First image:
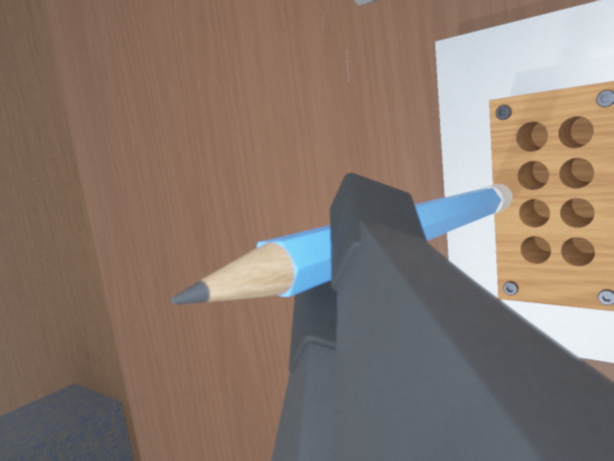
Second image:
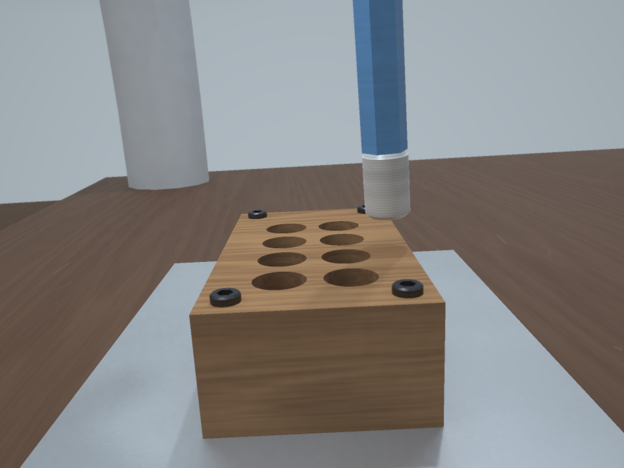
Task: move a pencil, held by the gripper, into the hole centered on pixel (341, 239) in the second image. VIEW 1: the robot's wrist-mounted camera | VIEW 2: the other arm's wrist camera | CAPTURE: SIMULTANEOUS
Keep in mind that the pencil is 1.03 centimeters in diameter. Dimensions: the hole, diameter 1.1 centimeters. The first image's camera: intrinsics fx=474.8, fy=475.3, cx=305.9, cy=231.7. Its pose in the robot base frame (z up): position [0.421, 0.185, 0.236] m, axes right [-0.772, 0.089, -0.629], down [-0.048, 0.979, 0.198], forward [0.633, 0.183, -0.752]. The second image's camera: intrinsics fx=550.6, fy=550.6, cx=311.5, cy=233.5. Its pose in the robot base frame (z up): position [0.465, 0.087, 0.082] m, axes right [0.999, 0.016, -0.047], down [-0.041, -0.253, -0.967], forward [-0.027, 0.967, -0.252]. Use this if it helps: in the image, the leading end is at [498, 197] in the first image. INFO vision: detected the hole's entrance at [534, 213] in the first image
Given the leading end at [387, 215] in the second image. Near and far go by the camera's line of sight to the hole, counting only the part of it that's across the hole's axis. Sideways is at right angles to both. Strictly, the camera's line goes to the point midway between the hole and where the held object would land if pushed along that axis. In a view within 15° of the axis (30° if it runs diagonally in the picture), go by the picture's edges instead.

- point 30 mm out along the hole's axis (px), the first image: [509, 228]
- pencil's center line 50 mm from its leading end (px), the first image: [450, 212]
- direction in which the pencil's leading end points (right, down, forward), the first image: [0.60, -0.15, 0.78]
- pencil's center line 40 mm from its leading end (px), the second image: [379, 32]
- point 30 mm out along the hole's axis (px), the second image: [337, 115]
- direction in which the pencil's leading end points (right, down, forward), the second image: [0.09, 0.95, 0.30]
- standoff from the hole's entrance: 7.3 mm
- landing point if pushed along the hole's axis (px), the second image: [388, 245]
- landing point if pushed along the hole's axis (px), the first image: [504, 194]

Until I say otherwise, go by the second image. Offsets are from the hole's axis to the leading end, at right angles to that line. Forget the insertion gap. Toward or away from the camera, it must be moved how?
Away from the camera

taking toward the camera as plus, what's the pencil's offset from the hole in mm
+6.4 mm

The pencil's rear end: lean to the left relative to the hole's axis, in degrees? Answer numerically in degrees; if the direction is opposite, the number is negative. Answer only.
+2.0

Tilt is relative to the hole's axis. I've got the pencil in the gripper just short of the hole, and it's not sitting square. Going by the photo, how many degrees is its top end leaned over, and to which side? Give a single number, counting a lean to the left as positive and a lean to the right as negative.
2.0°
